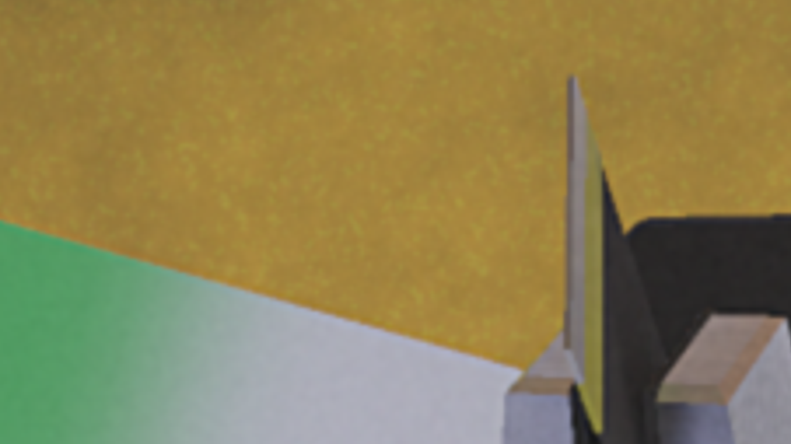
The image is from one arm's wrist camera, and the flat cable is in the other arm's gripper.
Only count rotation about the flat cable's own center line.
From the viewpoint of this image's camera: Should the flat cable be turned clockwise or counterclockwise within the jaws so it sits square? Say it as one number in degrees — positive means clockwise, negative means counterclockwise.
15
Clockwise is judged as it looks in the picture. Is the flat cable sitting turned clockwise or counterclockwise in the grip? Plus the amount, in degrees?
counterclockwise, 15°
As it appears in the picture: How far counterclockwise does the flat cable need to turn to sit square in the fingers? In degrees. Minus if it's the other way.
-15
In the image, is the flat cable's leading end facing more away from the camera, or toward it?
toward
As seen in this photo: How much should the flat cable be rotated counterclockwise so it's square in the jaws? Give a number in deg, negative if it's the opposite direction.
-15
